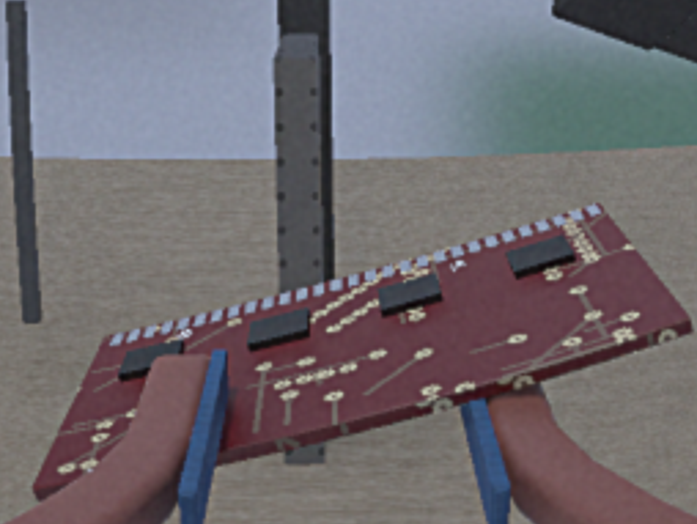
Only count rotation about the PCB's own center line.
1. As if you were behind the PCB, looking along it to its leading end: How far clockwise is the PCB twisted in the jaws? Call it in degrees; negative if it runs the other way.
-15
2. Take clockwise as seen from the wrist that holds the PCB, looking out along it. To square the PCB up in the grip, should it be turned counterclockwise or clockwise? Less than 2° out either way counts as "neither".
clockwise
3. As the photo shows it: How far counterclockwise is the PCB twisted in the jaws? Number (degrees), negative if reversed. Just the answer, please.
15
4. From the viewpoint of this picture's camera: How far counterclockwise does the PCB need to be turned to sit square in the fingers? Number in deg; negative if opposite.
-15
